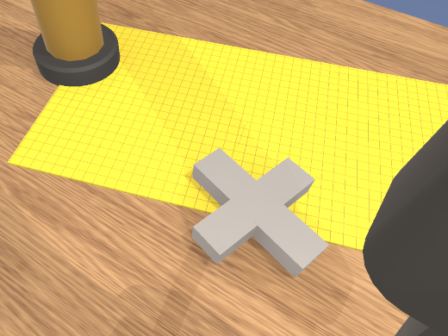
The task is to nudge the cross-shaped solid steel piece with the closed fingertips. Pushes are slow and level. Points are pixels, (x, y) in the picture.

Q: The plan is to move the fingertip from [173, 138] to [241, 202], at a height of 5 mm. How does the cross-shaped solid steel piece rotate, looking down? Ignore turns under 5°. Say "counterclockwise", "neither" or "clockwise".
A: neither
